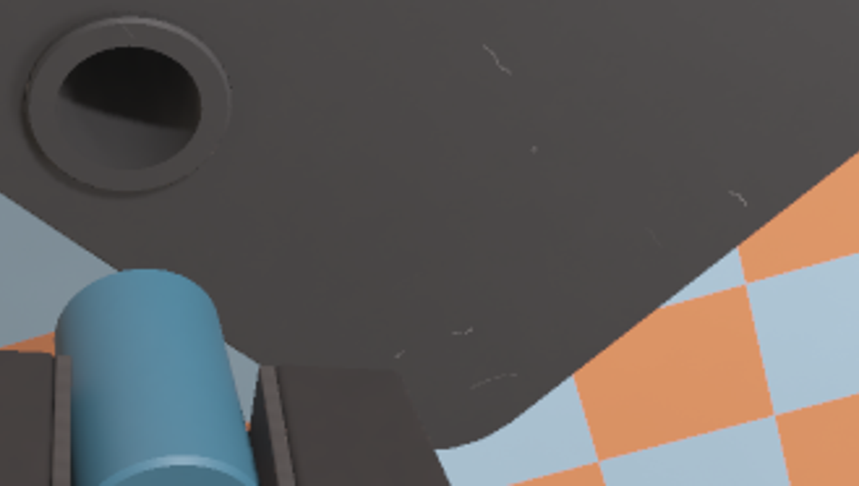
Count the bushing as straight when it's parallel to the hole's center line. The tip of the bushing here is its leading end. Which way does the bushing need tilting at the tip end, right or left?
Right
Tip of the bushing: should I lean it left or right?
Right.
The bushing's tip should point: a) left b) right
b
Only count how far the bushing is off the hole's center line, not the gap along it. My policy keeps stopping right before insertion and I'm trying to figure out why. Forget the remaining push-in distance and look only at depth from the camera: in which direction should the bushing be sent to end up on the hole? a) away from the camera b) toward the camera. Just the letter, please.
b
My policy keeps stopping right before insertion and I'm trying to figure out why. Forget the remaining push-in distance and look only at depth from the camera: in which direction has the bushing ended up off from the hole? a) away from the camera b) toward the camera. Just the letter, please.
a
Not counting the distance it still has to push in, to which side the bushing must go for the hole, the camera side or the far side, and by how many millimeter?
To the camera side, 0.7 mm.
